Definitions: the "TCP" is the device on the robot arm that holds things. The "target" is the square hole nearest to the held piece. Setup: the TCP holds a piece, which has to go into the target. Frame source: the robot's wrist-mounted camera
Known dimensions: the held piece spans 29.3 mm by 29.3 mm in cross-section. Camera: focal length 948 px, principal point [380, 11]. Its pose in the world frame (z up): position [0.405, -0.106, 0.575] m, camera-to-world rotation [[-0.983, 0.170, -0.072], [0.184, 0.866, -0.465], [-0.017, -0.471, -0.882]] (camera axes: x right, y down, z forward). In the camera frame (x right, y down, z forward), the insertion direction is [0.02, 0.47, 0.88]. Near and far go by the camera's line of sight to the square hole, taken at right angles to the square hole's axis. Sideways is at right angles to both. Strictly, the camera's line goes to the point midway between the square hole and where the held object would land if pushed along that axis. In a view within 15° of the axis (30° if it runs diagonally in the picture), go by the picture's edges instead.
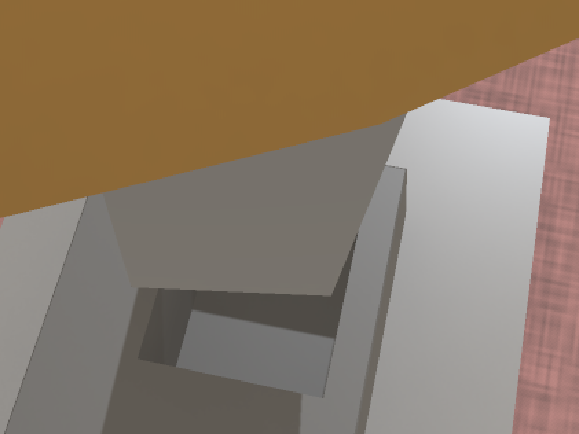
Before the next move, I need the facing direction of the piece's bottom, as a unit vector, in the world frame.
[0.17, 0.01, -0.99]

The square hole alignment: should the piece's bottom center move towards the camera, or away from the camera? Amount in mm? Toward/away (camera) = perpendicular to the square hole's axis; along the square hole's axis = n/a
Towards, 4.7 mm

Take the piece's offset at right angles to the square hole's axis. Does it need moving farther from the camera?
No.

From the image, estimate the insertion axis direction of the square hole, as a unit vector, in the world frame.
[0.00, 0.00, -1.00]

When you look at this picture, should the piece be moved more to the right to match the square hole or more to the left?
left

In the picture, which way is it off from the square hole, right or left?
right

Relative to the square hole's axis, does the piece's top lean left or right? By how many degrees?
Right, 9 degrees

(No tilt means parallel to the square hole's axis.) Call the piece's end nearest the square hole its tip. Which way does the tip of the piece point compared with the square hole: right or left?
Left

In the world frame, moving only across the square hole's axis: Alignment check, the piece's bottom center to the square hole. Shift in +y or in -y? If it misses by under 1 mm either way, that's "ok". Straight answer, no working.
+y

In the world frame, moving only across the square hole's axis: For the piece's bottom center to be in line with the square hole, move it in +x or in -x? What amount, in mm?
+x, 2.6 mm

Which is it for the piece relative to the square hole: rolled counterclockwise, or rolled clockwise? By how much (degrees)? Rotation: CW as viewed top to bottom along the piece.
Counterclockwise, 11 degrees

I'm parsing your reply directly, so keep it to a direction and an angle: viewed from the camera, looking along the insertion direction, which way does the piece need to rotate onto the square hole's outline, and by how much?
clockwise 11°

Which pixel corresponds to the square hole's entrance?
[253, 282]

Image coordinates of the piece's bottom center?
[240, 199]

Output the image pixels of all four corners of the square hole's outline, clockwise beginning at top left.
[191, 178], [362, 210], [323, 398], [137, 358]

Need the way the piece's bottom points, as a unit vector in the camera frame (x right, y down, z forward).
[-0.15, 0.50, 0.85]

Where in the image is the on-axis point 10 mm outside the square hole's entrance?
[246, 269]

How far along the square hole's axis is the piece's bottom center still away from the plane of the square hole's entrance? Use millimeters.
Unclear from nearly end-on: probably 22 to 41 mm. A side view would help.

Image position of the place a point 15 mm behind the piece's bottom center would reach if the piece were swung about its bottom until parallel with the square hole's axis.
[225, 168]

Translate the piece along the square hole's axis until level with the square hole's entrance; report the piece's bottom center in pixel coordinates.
[264, 246]
